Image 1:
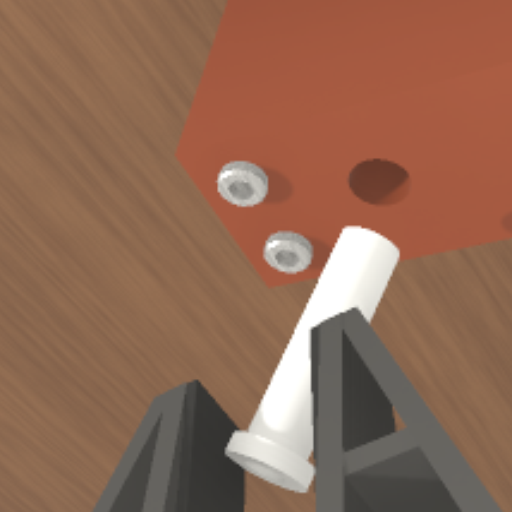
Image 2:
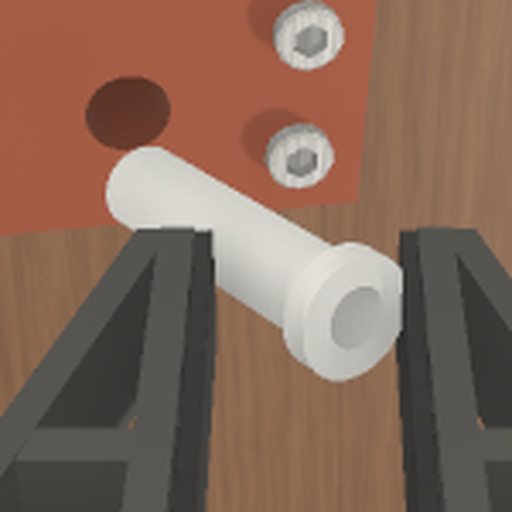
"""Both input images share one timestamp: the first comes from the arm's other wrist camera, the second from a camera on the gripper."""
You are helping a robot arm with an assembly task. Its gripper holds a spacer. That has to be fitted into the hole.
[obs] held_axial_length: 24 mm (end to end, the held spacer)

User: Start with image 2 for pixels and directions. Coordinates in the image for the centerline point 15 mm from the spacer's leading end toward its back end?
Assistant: (265, 261)
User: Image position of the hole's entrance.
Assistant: (128, 113)
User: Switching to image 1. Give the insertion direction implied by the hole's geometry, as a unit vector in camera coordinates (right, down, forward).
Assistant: [0.17, -0.74, 0.65]
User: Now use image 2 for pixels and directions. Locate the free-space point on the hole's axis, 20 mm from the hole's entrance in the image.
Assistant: (176, 266)
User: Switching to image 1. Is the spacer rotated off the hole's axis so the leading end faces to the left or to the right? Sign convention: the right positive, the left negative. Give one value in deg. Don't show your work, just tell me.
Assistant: +14
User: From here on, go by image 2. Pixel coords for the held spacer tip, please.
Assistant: (143, 186)
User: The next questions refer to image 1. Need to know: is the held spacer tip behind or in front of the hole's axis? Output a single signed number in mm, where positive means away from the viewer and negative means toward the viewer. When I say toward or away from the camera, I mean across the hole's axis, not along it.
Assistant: -1
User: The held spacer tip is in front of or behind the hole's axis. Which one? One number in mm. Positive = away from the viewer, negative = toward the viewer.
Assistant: -1
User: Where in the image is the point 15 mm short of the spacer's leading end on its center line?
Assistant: (307, 380)
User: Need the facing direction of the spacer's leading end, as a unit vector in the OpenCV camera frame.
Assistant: [0.42, -0.85, 0.32]
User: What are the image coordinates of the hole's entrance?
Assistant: (379, 182)
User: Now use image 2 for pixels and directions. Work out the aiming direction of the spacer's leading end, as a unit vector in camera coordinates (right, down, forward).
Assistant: [-0.61, -0.30, 0.74]
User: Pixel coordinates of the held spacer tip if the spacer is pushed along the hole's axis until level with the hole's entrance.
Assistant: (122, 120)
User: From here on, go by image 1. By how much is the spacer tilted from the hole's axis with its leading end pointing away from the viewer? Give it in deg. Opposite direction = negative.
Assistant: -20
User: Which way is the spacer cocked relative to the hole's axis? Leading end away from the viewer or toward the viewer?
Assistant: toward
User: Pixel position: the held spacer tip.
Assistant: (370, 243)
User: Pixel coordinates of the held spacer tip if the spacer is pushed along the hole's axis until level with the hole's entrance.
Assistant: (381, 178)
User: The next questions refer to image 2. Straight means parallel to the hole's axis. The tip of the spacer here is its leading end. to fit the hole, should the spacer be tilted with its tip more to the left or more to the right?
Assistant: right
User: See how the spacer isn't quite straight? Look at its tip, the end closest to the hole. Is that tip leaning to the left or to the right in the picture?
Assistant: Left
